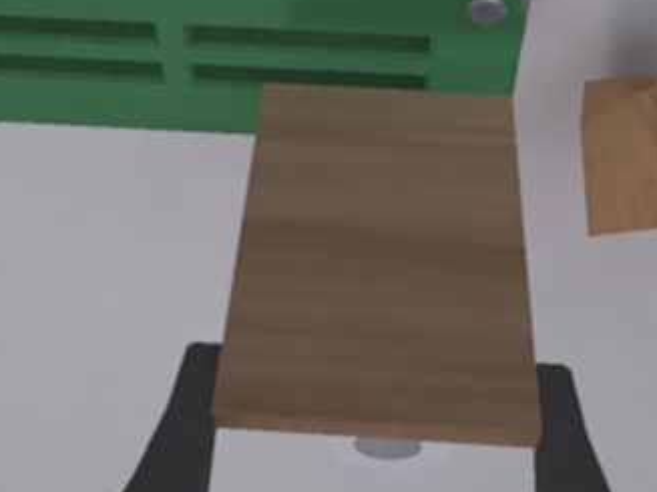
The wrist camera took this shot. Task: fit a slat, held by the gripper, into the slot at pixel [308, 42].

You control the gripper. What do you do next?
Tilt the slat's rear end 6° away from the camera, pivoting on its leading end. Shift the slat 10.7 mm left and 1.1 mm toward the camera. Then slide it straight in.
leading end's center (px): (387, 96)
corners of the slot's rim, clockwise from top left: (187, 27), (431, 39), (429, 57), (189, 45)
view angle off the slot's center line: 49°
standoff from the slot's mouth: 7.2 mm
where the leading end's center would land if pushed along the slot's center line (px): (388, 53)
